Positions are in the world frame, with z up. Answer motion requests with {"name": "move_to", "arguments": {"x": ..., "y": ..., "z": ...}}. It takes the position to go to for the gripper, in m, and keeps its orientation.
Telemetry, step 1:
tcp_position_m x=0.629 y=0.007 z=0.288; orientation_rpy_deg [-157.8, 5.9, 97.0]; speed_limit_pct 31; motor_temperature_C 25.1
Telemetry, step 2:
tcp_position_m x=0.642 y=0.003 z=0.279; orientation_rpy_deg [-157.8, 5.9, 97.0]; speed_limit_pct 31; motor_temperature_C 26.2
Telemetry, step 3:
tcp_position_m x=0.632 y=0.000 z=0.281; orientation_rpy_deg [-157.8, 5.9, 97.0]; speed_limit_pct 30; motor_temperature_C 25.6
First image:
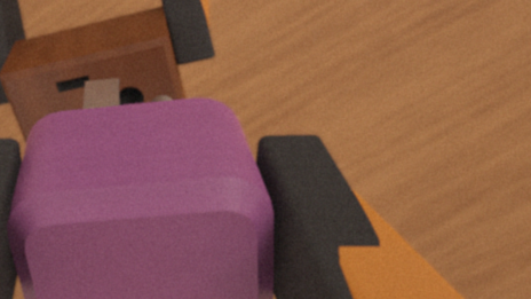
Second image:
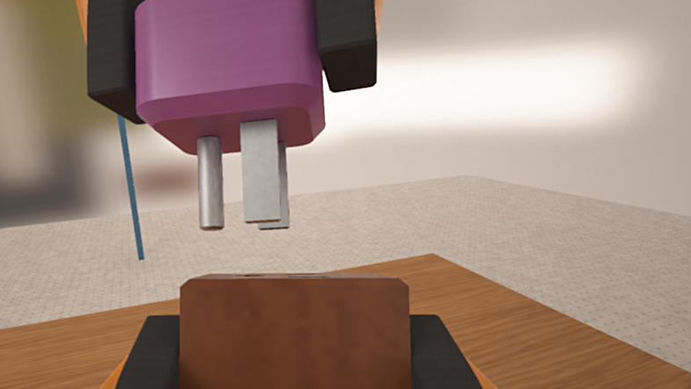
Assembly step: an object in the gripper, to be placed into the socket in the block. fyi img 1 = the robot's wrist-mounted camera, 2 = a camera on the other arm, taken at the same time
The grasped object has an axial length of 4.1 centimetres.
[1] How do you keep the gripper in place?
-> {"name": "move_to", "arguments": {"x": 0.632, "y": 0.000, "z": 0.281}}
